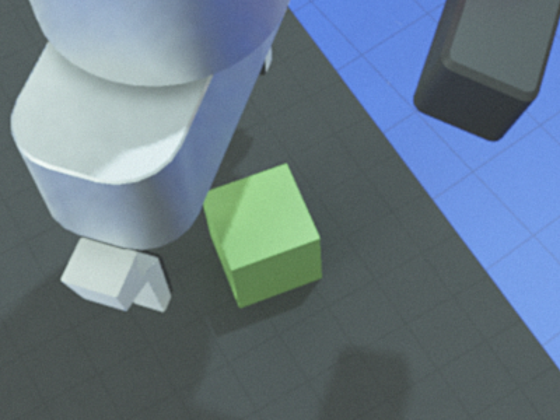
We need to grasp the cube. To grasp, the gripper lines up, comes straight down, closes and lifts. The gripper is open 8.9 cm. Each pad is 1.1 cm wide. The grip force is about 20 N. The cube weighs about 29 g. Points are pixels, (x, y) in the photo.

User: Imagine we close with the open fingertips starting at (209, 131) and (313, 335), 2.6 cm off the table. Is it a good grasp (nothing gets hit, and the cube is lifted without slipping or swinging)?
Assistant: Yes
